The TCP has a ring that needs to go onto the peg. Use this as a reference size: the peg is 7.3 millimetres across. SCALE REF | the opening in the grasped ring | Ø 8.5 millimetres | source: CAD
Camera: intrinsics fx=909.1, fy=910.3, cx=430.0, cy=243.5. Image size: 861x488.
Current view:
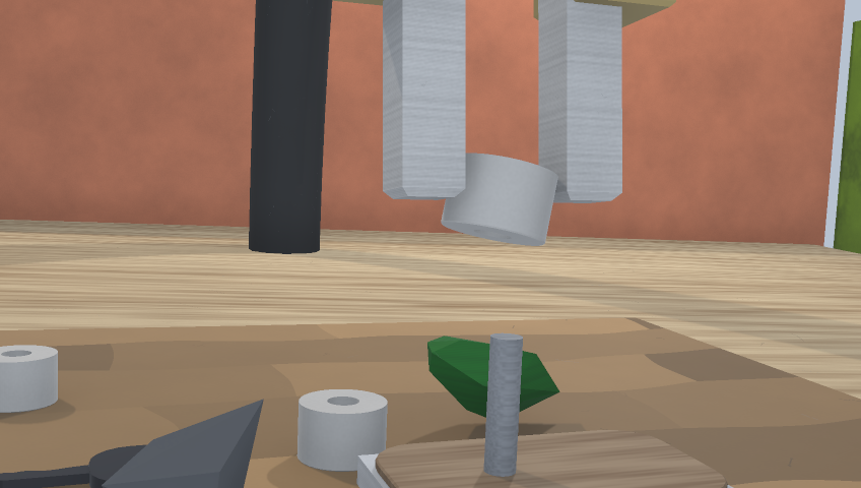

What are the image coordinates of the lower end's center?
(492, 234)
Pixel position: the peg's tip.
(506, 336)
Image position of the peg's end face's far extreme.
(506, 333)
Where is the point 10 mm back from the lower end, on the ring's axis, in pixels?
(501, 189)
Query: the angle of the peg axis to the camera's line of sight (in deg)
78
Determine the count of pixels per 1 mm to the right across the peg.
4.5
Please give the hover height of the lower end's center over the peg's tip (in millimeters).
22.9
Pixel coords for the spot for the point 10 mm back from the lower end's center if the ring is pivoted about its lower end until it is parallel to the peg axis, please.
(494, 188)
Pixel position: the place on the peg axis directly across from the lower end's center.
(512, 234)
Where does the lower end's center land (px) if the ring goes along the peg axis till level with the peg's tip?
(487, 337)
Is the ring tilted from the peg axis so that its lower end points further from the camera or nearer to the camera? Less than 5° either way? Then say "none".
nearer
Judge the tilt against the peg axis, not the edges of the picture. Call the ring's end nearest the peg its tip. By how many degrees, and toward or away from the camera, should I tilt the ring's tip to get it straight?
12 degrees, away from the camera.
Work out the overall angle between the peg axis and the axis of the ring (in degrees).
15
